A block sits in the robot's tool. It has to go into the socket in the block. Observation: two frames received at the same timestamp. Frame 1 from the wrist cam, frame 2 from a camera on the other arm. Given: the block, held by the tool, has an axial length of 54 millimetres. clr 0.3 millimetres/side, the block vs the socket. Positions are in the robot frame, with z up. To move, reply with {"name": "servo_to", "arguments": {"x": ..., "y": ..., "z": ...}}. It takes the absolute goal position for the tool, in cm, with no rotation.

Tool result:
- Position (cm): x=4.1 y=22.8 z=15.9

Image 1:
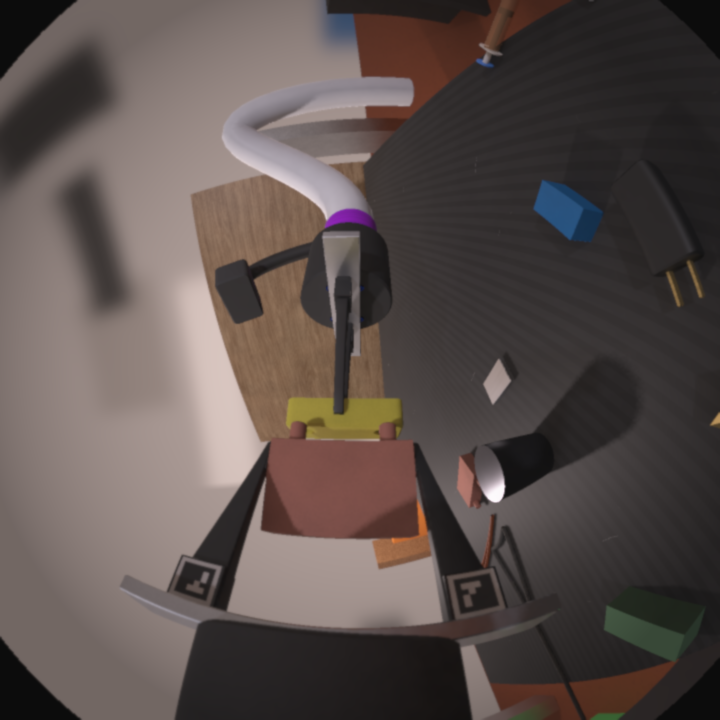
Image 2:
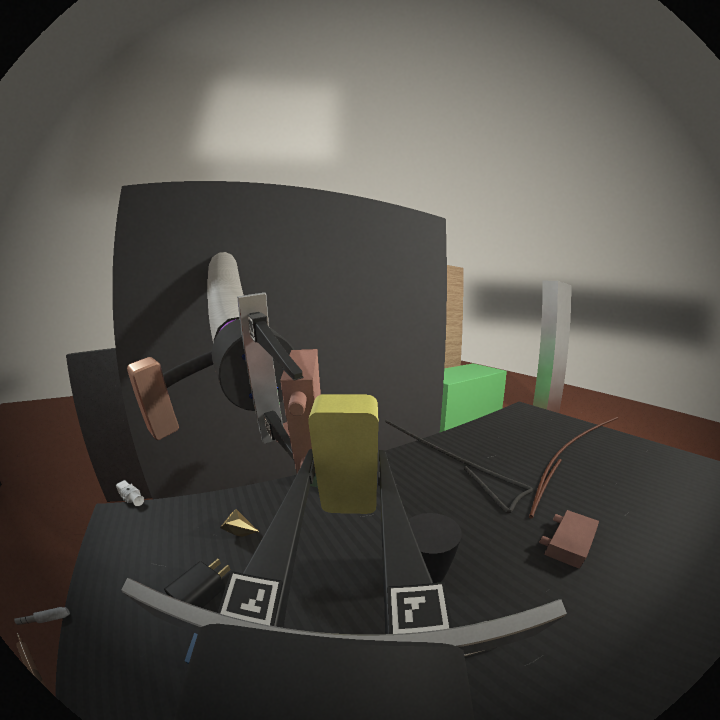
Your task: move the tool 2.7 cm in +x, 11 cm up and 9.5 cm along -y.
{"name": "servo_to", "arguments": {"x": 6.8, "y": 13.3, "z": 26.9}}
